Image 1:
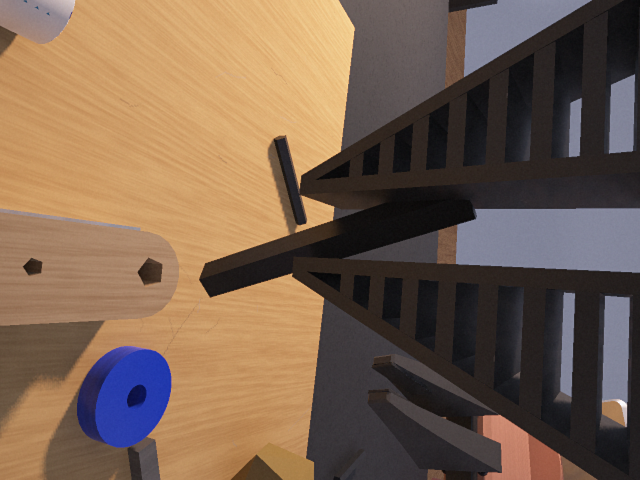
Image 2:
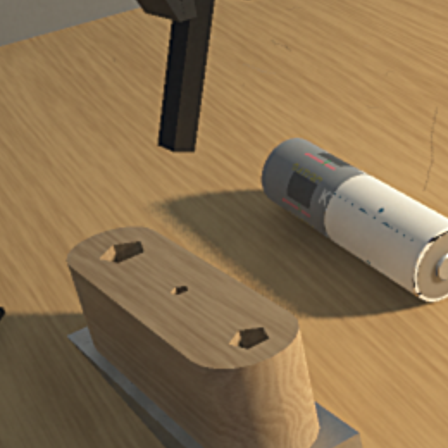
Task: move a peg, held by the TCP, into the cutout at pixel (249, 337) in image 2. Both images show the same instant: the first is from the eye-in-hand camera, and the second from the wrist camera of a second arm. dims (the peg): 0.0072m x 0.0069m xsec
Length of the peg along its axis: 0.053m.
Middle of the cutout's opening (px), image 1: (151, 272)
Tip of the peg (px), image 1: (211, 280)
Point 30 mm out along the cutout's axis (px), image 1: (229, 280)
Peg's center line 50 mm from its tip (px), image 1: (454, 204)
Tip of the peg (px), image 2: (177, 146)
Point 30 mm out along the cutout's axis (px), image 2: (217, 199)
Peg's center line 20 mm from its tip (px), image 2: (190, 40)
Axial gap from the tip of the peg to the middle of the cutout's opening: 37.5 mm
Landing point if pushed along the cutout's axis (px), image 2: (218, 315)
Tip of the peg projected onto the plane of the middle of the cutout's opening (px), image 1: (107, 270)
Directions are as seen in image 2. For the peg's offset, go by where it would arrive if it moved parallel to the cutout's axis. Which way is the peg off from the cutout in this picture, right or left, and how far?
Left, 5.1 mm
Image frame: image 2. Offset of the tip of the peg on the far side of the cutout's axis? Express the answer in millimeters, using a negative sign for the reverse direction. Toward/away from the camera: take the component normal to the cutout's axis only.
+11.7
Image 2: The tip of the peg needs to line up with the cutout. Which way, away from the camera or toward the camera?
Toward
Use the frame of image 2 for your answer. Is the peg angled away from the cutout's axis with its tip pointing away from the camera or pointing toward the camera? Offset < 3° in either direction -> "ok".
ok
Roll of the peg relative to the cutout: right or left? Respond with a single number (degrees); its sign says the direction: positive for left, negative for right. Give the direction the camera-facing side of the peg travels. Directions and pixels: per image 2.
+1
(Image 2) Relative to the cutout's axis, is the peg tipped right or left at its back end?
Right
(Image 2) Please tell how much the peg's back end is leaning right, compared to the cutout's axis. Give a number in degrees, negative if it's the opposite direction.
+20
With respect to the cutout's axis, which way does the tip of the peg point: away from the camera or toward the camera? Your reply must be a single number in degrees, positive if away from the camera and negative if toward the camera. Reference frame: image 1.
-7
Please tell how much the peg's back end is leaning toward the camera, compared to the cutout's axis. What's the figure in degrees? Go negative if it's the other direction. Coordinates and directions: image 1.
-7
